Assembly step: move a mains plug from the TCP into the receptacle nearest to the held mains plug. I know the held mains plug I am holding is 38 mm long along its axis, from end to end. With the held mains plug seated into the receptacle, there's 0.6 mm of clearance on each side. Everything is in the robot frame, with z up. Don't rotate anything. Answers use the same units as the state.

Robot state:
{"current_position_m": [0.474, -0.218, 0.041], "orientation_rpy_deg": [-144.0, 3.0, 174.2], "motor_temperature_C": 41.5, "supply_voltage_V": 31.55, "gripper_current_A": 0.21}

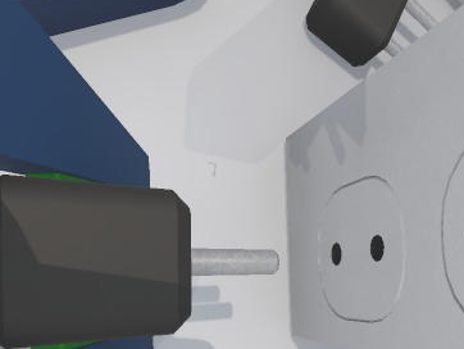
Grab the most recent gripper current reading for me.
0.21 A

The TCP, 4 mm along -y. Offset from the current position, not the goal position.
[0.000, -0.004, 0.000]
